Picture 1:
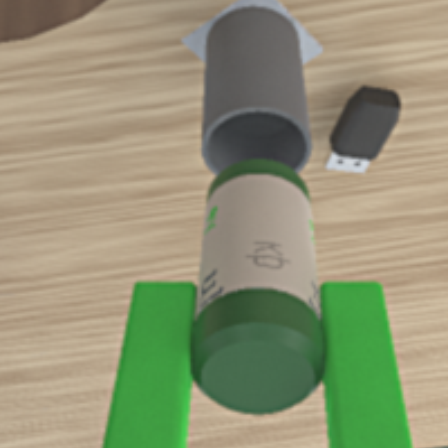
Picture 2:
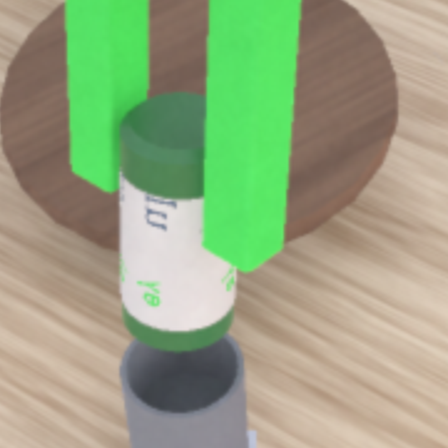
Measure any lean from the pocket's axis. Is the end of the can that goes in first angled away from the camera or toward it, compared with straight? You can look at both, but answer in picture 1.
away

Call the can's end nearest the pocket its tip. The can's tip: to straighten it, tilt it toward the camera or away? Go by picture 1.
Toward, by 9°.

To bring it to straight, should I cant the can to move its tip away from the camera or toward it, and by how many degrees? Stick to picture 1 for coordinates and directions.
Tip toward the camera, 9°
